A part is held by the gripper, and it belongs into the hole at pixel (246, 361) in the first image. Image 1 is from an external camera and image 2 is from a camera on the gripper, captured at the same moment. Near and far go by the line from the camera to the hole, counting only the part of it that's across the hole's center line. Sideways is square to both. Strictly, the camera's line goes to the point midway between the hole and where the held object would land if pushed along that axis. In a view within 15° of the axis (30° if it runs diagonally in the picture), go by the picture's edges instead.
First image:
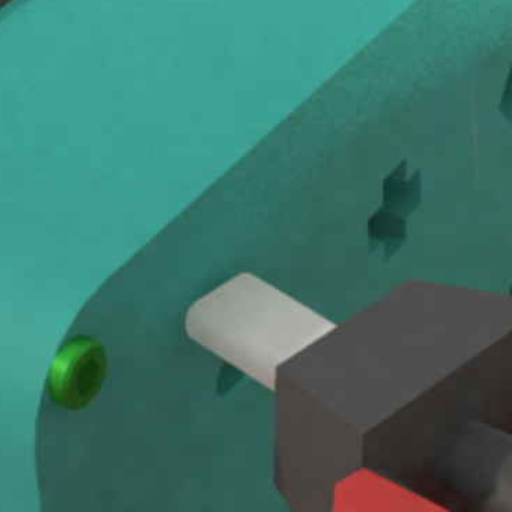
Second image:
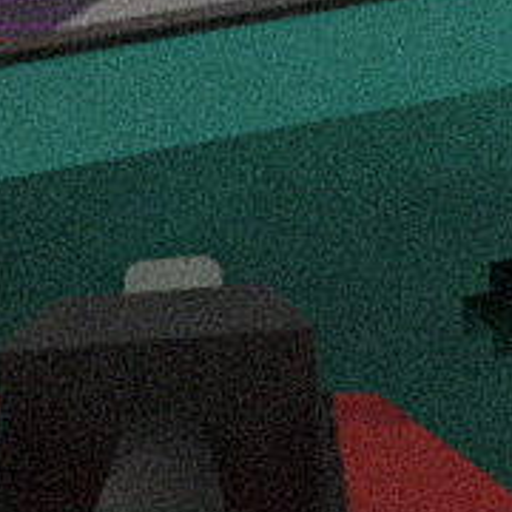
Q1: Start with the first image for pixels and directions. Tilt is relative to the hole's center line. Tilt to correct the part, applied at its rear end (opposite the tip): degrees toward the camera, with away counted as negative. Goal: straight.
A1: -7°
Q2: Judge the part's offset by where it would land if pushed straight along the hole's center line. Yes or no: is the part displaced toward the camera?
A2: Yes
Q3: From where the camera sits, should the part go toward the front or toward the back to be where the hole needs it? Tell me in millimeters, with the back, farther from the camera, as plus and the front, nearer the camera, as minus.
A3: +11.2 mm
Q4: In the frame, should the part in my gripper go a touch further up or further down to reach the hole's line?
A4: down
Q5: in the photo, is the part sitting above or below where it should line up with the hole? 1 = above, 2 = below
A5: 1
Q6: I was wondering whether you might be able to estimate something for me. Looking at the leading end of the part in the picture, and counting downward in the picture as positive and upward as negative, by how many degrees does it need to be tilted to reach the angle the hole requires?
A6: +9°
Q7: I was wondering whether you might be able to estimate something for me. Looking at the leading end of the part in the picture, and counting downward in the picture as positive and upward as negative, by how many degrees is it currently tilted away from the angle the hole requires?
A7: -9°
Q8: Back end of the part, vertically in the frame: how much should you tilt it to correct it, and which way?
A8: 9°, up
